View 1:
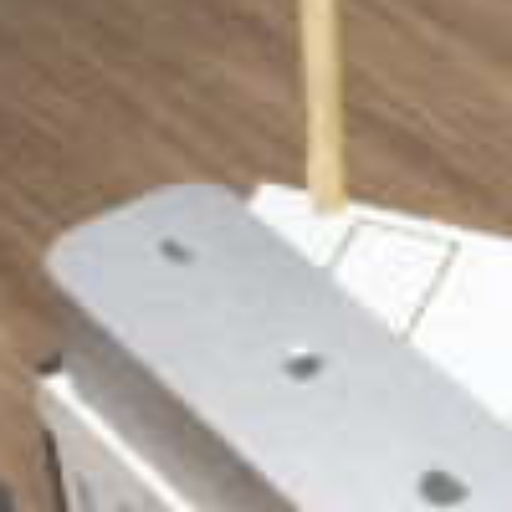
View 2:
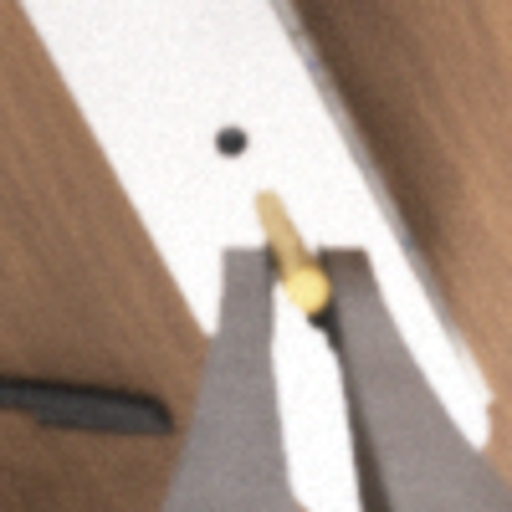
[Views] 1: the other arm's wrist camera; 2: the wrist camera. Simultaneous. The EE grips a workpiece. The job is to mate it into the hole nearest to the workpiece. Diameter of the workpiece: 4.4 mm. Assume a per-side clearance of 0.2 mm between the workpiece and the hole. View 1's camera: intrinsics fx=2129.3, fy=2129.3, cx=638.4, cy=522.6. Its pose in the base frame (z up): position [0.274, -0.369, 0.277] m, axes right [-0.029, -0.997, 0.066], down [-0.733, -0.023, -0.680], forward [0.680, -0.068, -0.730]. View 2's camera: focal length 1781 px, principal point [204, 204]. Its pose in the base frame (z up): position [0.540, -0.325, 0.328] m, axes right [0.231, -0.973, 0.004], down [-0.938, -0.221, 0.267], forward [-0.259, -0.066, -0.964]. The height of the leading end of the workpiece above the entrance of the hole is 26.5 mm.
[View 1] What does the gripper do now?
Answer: Tilt the workpiece's back end 7.8° towards the camera, pivoting on its leading end. Move the workpiece 4 mm left and 1 mm away from the camera. Then guide it straight in.
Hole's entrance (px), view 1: [303, 363]
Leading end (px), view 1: [328, 210]
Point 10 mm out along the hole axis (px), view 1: [299, 306]
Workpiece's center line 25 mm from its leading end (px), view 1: [319, 24]
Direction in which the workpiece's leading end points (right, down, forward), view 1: [-0.05, 0.77, 0.63]
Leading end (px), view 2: [267, 202]
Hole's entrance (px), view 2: [231, 142]
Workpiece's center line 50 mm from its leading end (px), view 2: [296, 269]
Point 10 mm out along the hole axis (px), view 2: [232, 159]
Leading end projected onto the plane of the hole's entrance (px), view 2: [260, 153]
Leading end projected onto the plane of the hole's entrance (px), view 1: [336, 367]
